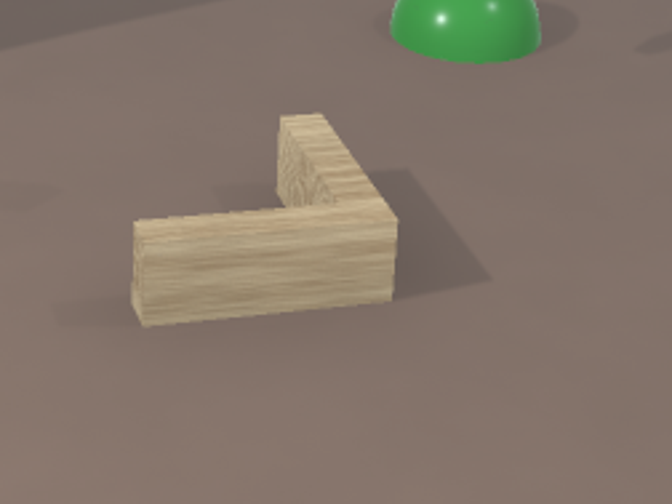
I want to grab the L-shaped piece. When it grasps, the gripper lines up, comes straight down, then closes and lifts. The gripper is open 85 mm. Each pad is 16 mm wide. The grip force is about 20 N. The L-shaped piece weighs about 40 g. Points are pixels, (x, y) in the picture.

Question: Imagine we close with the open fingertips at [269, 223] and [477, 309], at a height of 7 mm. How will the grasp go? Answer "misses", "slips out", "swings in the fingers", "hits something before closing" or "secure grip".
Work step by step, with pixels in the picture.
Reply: Way in: clear.
The fingers overlap it by 22 mm from their tips.
Width at the pads: 28 mm
Once gripped, the pads press on it about 20° from head-on.
Weight: about 40 g
Center of mass: [294, 230], 20 mm horizontally from the middle of where it's gripped
The pads can hold that.
Answer: secure grip
